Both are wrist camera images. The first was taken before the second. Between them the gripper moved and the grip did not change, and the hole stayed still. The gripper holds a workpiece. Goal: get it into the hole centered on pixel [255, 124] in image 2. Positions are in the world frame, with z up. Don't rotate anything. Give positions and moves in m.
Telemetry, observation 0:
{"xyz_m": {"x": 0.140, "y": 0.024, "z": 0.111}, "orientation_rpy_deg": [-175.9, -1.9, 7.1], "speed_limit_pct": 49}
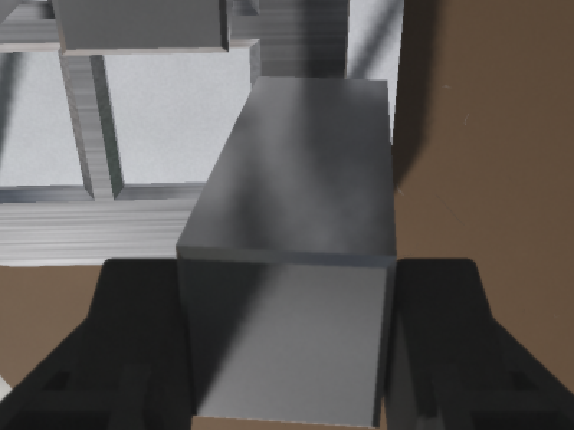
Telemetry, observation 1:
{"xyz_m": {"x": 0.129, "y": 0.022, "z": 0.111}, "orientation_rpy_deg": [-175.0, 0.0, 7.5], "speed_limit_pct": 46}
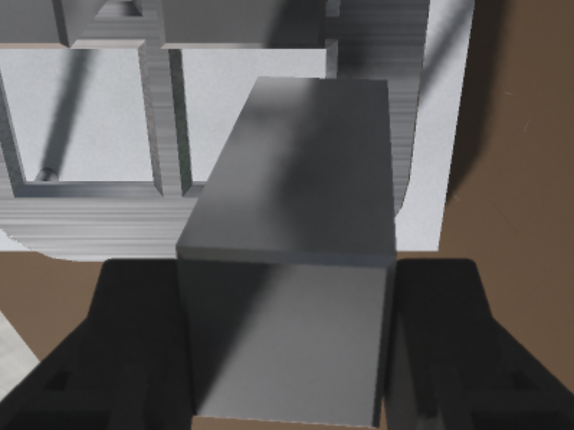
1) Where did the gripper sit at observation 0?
{"x": 0.140, "y": 0.024, "z": 0.111}

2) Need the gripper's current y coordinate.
0.022
